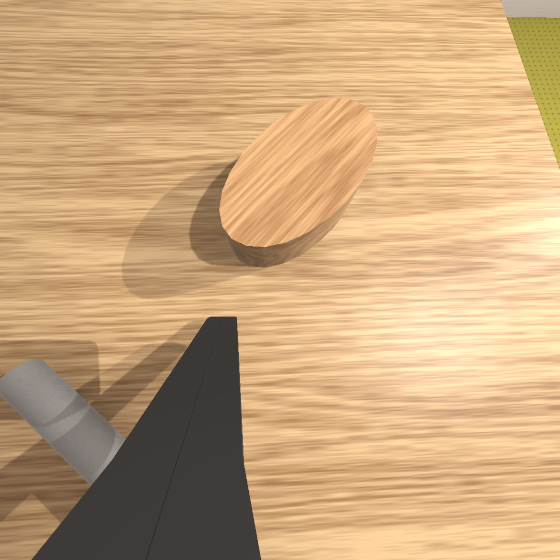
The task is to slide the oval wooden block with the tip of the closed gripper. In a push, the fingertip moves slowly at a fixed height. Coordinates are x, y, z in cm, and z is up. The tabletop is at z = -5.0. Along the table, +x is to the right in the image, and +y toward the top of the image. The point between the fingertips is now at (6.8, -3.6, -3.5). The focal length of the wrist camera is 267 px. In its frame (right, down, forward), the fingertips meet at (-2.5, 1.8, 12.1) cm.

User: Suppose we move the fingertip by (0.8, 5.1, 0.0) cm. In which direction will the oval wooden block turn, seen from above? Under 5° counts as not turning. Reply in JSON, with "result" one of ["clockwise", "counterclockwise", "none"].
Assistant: {"result": "clockwise"}

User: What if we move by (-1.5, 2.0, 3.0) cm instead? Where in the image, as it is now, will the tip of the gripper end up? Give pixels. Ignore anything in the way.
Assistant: (169, 257)
